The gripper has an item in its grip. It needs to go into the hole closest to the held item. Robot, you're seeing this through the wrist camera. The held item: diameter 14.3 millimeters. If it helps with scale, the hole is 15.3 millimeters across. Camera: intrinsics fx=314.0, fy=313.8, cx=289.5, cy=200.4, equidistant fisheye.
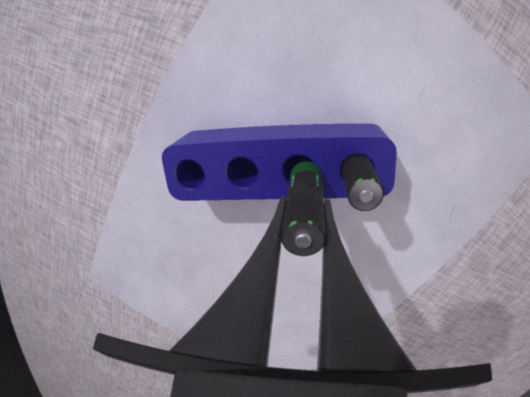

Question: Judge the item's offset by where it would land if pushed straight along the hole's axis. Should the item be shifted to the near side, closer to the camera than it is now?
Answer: Yes
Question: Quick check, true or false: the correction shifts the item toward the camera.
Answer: True
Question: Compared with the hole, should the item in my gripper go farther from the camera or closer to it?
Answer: It should go closer to the camera.
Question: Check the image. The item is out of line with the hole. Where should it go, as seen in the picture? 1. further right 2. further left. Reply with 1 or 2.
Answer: 2
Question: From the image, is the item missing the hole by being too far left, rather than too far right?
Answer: No
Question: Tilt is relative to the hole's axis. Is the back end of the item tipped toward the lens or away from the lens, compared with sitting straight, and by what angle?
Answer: Away from the lens, 2°
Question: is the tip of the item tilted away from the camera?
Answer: no
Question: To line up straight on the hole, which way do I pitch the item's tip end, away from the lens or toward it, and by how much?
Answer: Away from the lens, 2°
